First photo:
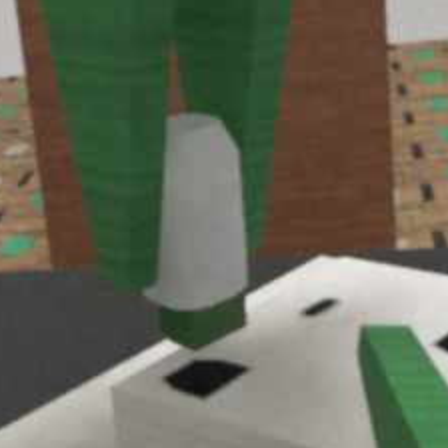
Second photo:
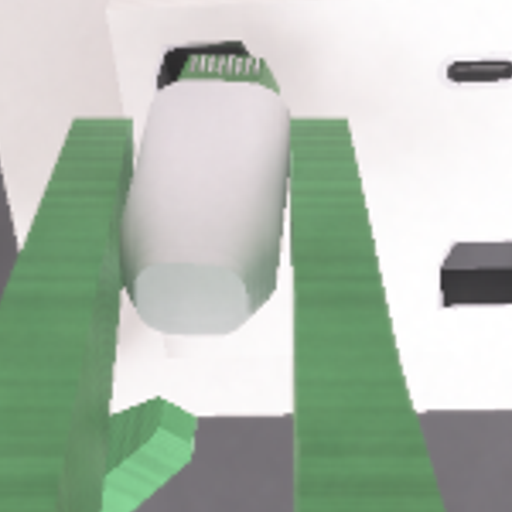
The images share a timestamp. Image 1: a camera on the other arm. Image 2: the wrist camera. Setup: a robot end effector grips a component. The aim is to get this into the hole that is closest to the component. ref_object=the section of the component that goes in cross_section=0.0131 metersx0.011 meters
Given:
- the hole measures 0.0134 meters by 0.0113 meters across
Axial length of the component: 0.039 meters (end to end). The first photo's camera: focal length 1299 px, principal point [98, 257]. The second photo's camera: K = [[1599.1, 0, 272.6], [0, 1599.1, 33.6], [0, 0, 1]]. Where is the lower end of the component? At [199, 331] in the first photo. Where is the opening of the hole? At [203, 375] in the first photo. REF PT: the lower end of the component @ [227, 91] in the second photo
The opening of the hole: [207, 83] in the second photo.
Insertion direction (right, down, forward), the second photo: [0.06, -0.52, 0.85]
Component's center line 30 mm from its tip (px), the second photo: [200, 246]
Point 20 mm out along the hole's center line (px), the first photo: [192, 271]
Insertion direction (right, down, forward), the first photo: [0.12, 0.94, 0.33]
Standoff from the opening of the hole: 7 mm
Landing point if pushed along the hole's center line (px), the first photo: [203, 365]
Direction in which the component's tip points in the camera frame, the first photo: [0.10, 0.92, 0.37]
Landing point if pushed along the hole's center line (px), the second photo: [232, 63]
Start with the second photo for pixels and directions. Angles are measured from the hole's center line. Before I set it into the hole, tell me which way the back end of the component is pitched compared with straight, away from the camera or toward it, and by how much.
Away from the camera by 2°
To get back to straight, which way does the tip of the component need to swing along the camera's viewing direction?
Away from the camera
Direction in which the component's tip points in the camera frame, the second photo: [0.08, -0.55, 0.83]
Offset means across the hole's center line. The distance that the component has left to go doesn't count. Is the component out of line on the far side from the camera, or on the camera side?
On the camera side, 4 mm.
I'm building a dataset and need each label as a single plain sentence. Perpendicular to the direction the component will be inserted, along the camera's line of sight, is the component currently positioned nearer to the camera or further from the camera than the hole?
It is positioned nearer to the camera.
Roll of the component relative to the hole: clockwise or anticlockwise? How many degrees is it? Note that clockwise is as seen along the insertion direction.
Clockwise, 6°
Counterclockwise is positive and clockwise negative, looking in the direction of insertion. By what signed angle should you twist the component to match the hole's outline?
+6°
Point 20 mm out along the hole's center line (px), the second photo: [191, 173]
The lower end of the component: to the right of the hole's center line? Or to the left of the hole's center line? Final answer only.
Right
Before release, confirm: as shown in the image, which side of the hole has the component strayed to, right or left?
Right
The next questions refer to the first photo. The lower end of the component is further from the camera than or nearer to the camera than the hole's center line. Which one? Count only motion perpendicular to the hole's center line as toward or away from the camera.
Further
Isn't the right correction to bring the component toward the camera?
Yes
